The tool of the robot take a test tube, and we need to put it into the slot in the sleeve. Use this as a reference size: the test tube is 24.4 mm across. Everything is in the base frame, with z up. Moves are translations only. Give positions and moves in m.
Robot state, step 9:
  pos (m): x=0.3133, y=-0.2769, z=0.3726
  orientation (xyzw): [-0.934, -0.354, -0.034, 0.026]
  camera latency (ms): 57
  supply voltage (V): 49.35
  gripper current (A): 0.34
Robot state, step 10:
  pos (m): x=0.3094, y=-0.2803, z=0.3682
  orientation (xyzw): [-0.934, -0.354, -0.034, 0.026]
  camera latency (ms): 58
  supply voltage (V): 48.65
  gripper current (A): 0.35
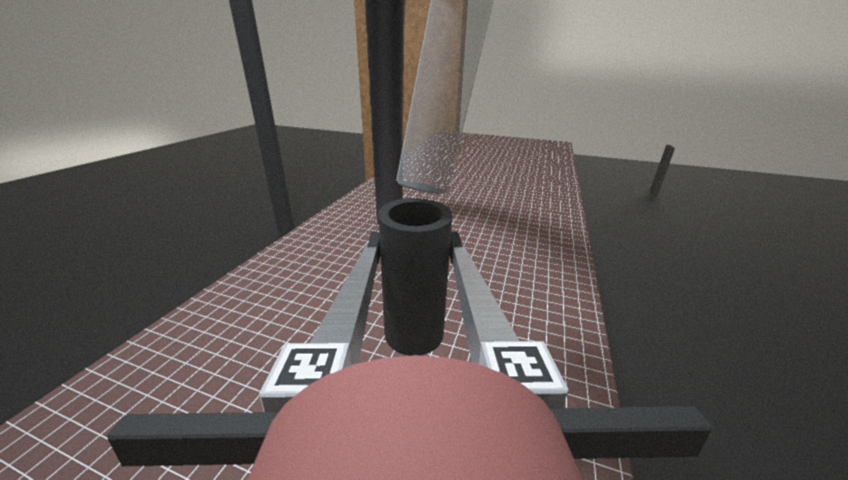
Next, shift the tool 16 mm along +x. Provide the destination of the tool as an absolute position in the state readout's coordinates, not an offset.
x=0.3254, y=-0.2803, z=0.3682
